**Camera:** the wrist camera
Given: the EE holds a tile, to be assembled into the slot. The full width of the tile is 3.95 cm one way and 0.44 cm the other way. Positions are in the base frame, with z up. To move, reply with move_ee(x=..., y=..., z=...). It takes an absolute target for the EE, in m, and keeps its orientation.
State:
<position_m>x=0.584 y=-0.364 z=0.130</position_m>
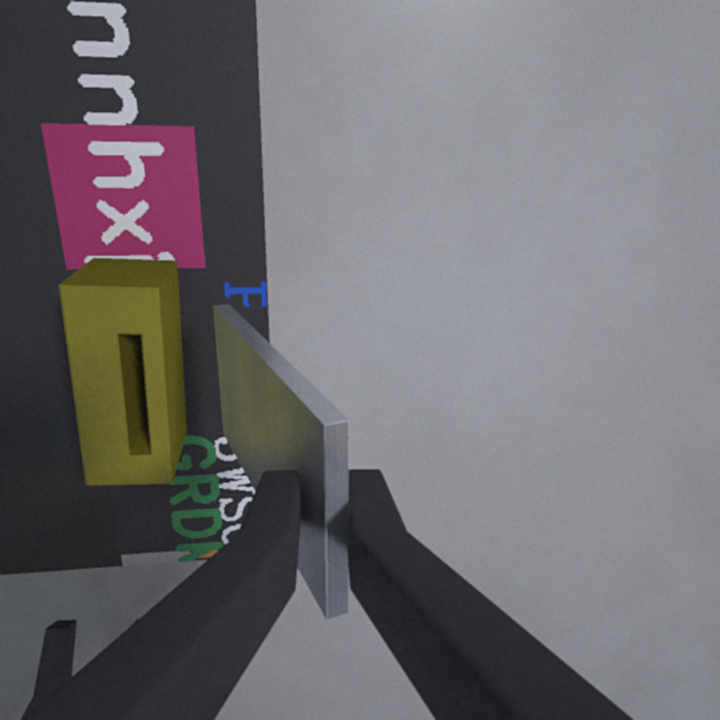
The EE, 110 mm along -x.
move_ee(x=0.474, y=-0.364, z=0.130)
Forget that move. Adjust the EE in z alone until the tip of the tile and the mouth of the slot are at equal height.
move_ee(x=0.584, y=-0.364, z=0.118)
